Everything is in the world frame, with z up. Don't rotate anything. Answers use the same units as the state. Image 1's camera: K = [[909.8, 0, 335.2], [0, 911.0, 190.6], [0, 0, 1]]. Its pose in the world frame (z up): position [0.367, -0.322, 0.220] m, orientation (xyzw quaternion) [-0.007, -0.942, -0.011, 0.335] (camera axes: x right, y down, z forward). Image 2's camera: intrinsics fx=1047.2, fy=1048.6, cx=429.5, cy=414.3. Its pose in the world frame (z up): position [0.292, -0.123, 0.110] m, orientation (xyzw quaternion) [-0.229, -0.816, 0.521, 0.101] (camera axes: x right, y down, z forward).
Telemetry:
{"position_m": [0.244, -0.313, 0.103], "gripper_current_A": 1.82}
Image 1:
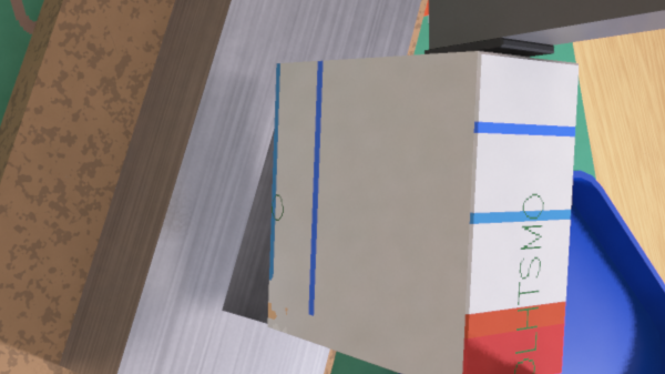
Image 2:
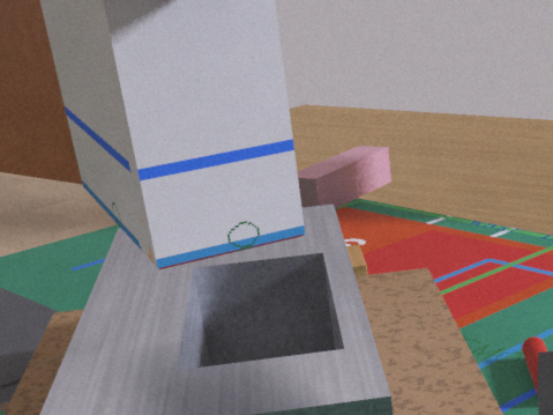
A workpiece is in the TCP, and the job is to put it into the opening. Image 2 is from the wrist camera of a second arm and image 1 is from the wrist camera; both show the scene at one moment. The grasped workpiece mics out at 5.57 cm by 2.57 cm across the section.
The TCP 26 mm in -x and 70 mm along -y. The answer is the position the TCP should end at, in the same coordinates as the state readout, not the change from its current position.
[0.218, -0.383, 0.103]
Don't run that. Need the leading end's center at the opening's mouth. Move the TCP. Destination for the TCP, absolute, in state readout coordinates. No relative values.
[0.234, -0.309, 0.083]
